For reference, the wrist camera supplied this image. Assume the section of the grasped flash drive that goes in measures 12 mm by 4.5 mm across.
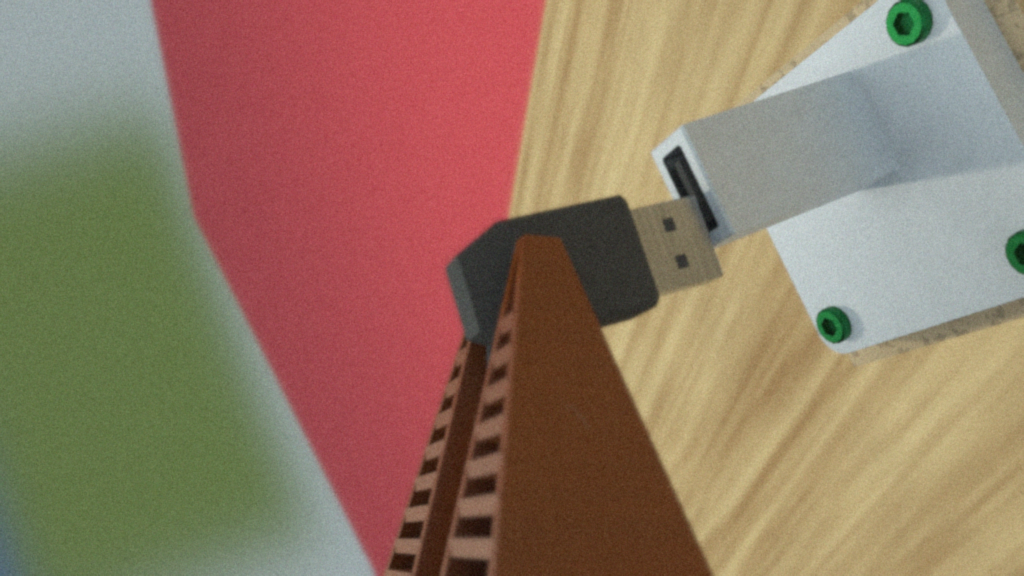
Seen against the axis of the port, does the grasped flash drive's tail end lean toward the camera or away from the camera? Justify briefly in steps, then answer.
If it were straight, the grasped flash drive would be seen about 53° from end-on
It's seen about 56° from end-on
Its tail end leans 56 - 53 = 3° away from the camera, so its tip points toward the camera
So: Away

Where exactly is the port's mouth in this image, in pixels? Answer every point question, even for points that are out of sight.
(689, 191)

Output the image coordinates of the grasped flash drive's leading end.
(702, 239)

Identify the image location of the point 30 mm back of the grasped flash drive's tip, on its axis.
(507, 287)

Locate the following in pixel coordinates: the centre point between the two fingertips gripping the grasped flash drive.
(518, 258)

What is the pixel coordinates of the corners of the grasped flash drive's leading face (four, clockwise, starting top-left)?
(680, 205), (695, 194), (725, 275), (708, 284)

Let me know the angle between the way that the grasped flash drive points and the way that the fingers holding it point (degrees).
72°

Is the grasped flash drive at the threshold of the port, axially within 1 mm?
Yes

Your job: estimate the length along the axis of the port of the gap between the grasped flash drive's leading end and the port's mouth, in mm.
0.9 mm

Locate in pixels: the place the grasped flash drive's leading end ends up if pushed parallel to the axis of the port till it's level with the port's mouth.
(707, 237)

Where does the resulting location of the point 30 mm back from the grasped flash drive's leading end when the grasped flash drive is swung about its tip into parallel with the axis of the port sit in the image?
(519, 311)
